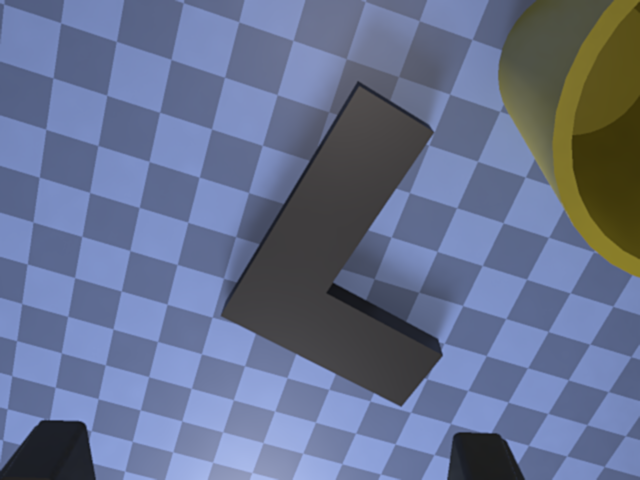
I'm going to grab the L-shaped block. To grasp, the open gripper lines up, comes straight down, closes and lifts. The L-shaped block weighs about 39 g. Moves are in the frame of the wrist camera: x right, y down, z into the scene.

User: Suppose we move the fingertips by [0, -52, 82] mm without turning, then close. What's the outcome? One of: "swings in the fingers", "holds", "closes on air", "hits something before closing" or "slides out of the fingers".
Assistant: holds

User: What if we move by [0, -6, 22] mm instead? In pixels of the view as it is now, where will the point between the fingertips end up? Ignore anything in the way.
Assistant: [278, 410]

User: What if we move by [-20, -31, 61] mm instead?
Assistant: [219, 290]

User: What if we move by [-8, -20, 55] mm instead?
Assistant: [258, 329]

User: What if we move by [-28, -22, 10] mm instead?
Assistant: [141, 352]

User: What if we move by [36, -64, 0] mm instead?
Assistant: [453, 148]
